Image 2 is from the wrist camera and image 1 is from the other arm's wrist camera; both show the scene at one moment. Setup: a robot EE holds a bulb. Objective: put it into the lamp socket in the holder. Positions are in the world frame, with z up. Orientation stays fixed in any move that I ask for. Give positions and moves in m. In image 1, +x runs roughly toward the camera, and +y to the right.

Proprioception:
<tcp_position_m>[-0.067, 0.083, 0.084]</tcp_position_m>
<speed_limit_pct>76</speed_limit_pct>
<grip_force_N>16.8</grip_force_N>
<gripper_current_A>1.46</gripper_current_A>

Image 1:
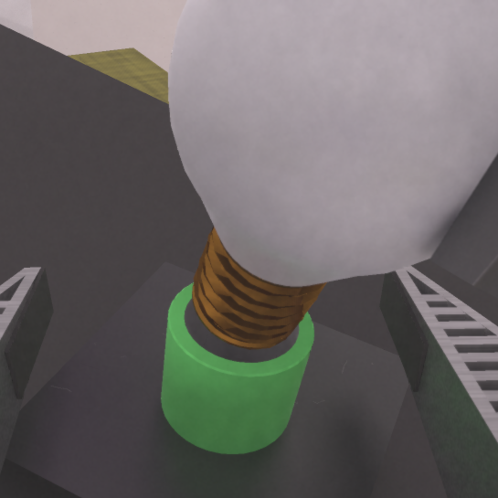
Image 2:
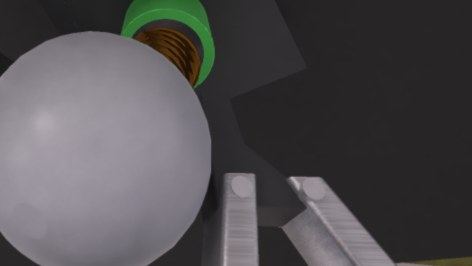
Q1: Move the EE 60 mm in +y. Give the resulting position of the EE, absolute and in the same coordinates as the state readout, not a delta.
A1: [-0.067, 0.143, 0.084]
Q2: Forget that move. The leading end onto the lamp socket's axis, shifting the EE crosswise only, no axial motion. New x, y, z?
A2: [-0.067, 0.083, 0.084]
